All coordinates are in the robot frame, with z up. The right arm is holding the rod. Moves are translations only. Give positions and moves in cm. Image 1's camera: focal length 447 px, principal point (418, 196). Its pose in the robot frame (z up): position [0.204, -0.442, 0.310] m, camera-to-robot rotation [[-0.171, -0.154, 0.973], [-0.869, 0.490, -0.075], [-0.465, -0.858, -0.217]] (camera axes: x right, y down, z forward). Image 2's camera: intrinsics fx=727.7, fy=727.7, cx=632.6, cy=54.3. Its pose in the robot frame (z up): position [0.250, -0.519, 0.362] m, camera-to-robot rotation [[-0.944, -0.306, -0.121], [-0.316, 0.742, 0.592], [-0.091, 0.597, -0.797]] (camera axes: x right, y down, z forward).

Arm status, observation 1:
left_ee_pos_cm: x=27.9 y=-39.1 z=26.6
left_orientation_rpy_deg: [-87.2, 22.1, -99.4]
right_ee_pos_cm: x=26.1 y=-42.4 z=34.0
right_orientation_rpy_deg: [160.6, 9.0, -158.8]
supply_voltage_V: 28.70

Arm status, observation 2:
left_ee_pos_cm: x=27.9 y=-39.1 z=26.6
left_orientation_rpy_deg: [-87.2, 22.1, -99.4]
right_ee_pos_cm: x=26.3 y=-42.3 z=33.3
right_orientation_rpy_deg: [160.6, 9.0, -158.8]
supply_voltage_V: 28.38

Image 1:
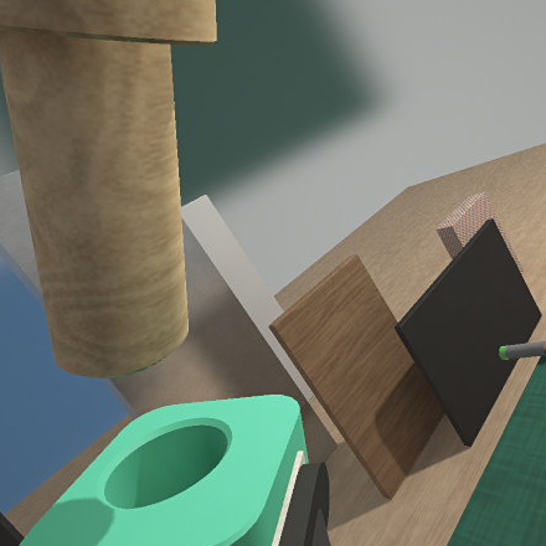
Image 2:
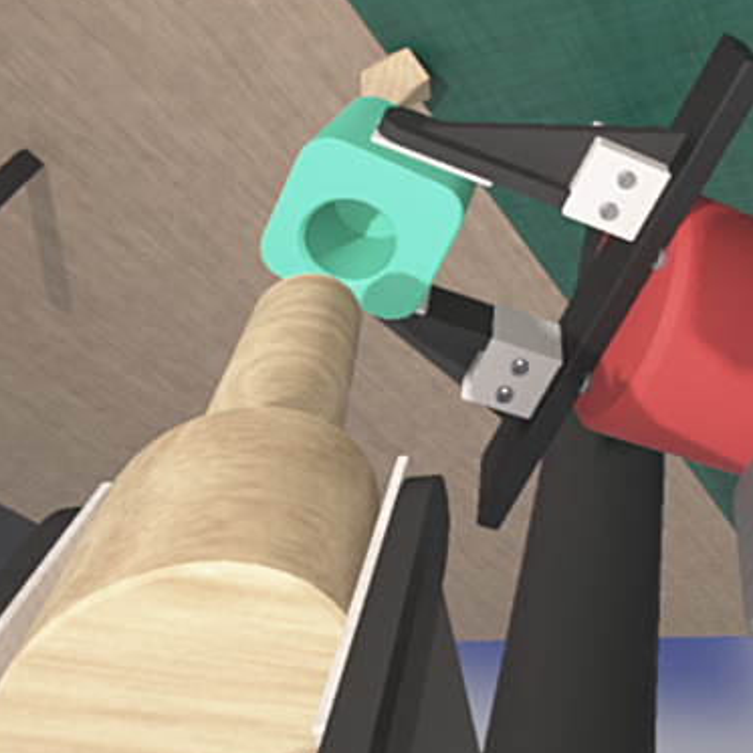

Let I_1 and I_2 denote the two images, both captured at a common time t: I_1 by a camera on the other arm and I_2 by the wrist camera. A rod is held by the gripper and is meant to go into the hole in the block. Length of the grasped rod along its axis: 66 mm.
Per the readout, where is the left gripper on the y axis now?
-39.1
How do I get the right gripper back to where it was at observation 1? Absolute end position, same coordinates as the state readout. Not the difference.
x=26.1 y=-42.4 z=34.0
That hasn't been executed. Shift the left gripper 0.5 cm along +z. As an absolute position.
x=27.9 y=-39.1 z=27.1
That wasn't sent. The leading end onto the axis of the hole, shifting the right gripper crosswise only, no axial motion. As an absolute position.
x=26.4 y=-42.5 z=33.2
